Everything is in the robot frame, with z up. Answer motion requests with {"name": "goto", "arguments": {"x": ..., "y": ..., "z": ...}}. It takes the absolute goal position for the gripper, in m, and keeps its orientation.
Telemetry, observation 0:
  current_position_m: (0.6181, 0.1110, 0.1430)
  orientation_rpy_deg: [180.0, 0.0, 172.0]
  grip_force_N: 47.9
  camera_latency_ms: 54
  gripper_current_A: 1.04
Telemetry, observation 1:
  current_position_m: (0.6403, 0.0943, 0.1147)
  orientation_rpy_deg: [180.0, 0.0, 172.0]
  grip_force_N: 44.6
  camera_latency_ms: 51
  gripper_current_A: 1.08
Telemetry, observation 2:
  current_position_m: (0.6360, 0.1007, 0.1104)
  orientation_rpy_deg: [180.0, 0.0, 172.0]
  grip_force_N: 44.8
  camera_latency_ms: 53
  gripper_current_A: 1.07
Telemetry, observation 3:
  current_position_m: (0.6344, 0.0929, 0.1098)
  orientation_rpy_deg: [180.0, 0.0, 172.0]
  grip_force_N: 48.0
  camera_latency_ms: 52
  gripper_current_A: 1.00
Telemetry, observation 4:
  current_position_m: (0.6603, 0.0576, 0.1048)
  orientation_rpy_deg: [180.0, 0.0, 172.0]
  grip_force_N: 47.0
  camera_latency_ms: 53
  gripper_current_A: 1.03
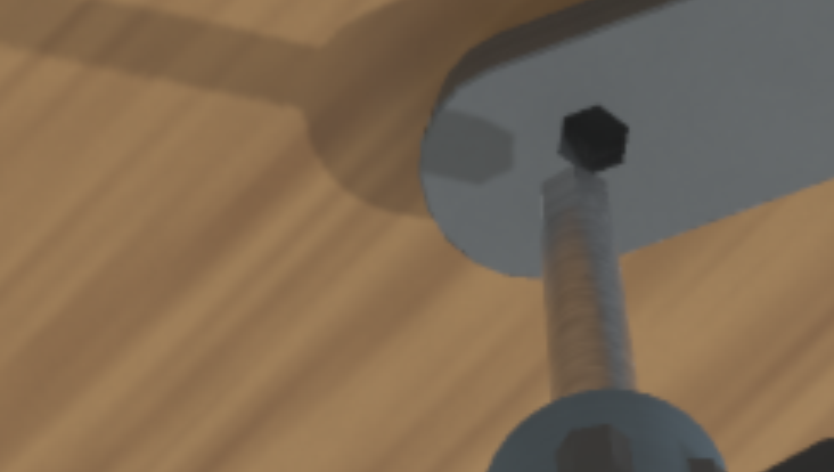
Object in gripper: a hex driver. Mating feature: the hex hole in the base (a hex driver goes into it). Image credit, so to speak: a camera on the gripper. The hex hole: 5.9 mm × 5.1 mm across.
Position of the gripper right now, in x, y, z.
(0.6603, 0.0576, 0.1048)
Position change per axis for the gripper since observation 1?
(0.0200, -0.0367, -0.0099)
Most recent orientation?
[180.0, 0.0, 172.0]
